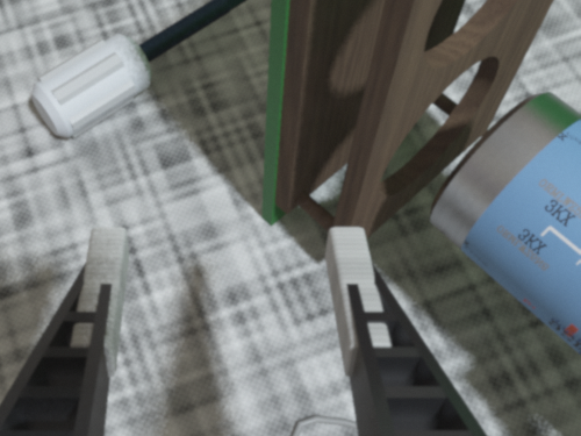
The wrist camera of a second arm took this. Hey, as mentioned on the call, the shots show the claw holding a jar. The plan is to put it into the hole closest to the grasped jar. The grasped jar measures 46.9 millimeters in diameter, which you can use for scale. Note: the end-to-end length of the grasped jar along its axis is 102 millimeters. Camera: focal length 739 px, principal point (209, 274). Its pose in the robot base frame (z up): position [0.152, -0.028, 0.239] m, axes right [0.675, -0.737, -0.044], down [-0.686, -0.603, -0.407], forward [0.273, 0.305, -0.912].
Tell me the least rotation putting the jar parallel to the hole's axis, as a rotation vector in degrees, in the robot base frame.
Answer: [1, 0, 2]

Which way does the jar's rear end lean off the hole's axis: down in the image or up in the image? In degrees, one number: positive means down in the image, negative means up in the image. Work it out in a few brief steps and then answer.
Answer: Leading end at (485, 157)
20 mm back along its center line: (542, 203)
If it were straight, that would be at (543, 201)
The difference has a component of 1.7 px down in the image
At about 3.9 px/mm, that's 1.7 / 3.9 = 0.4 mm
Its rear end leans asin(0.4 / 20) = 1° that way, so its leading end points up in the image
Answer: +1

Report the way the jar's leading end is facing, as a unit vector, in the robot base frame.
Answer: [0.13, 0.99, -0.01]

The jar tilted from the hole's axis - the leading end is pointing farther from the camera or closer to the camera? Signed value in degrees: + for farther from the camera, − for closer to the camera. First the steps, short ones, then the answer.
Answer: If it were straight, the jar would be seen about 80° from end-on
It's seen about 79° from end-on
Its rear end leans 80 - 79 = 1° closer to the camera, so its leading end points farther from the camera
Answer: +1

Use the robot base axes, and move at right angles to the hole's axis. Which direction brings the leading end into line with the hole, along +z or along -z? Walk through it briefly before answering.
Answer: Move down in the image ≈ 2.1 mm, along [-0.81, 0.07, -0.58]
Move farther from the camera ≈ 0.6 mm, along [0.58, -0.05, -0.82]
z: 2.1 × -0.58 + 0.6 × -0.82 = -1.7 mm
Answer: -z
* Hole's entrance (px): (438, 130)
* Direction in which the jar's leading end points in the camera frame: [-0.64, -0.68, 0.35]
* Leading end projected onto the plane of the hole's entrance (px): (442, 124)
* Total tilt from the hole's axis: 2 degrees
